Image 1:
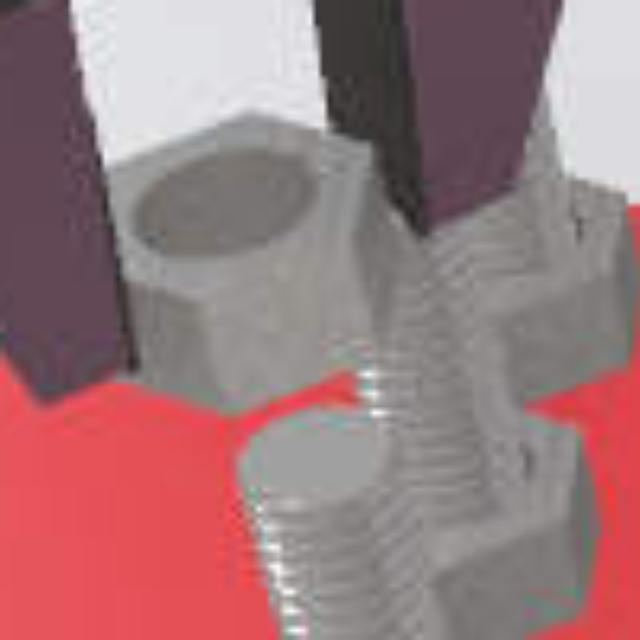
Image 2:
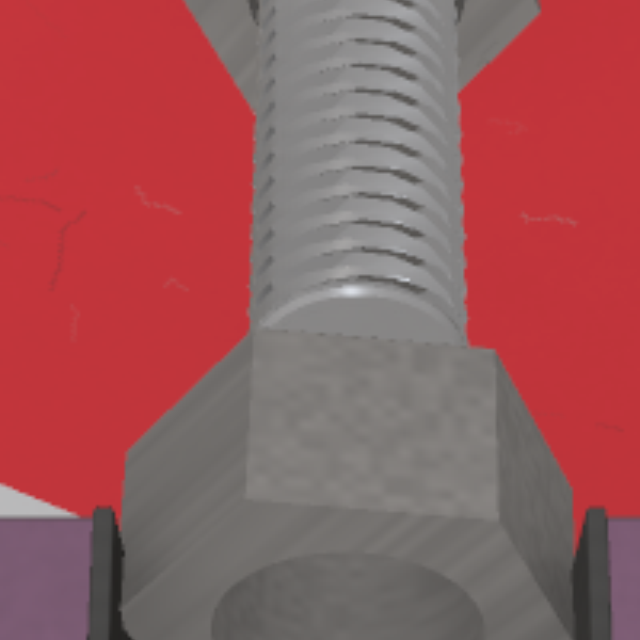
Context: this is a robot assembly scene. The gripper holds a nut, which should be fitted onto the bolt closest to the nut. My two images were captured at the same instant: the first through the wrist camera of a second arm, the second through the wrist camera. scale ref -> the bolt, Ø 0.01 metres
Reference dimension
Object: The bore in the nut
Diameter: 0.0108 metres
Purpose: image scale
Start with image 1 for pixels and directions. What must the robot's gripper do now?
Move the nut 1.3 mm to the right and 2.9 mm toward the viewer. Then slide it straight on.
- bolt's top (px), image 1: [316, 454]
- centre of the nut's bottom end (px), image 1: [259, 322]
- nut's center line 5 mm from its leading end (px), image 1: [239, 253]
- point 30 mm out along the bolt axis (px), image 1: [205, 26]
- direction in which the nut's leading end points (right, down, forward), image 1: [0.13, 0.76, 0.63]
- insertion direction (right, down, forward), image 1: [0.10, 0.76, 0.64]
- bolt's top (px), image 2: [357, 365]
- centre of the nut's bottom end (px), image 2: [351, 464]
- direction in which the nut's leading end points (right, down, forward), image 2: [0.02, -0.86, 0.51]
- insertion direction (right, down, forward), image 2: [0.00, -0.87, 0.50]
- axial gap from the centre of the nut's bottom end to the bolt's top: 8.0 mm
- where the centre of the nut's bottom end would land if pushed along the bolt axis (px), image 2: [351, 316]
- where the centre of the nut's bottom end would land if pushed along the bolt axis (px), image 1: [287, 430]
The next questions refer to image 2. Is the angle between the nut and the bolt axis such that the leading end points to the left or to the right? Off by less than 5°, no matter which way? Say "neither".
neither
